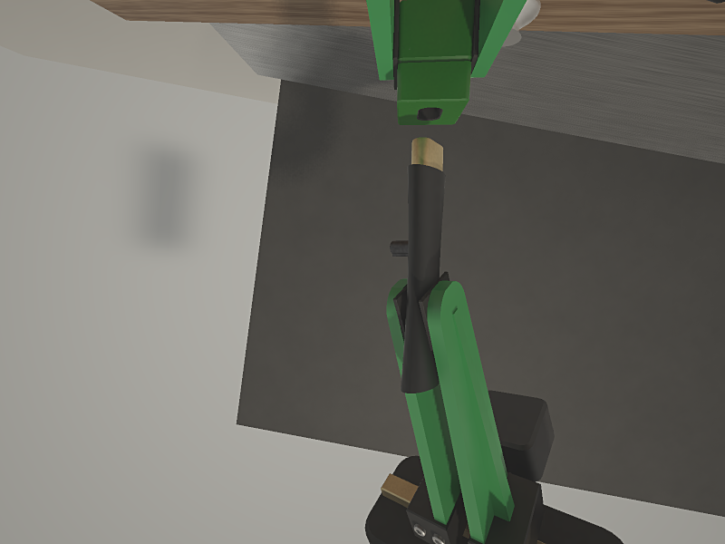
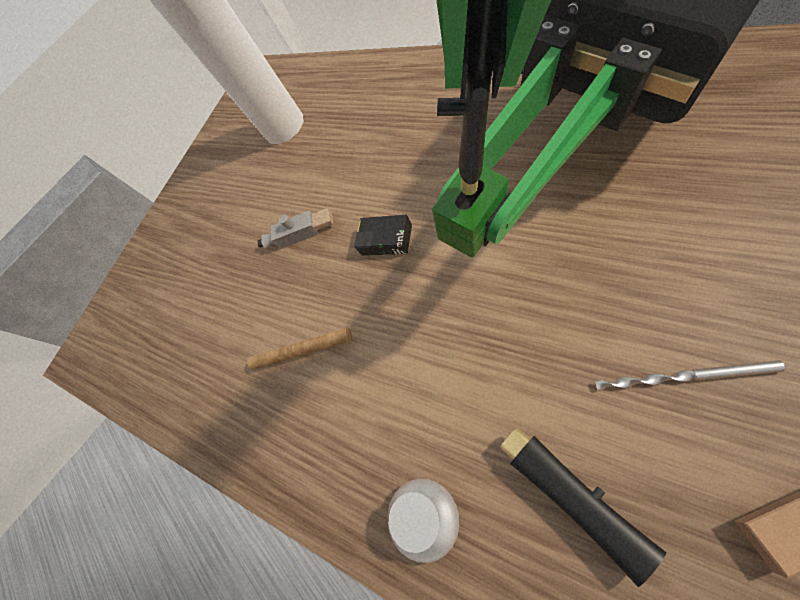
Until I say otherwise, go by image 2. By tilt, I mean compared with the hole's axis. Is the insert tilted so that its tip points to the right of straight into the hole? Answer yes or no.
no
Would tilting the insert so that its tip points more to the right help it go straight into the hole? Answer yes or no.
yes
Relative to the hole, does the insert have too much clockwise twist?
No.
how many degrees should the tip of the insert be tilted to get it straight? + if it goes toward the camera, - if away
-8°
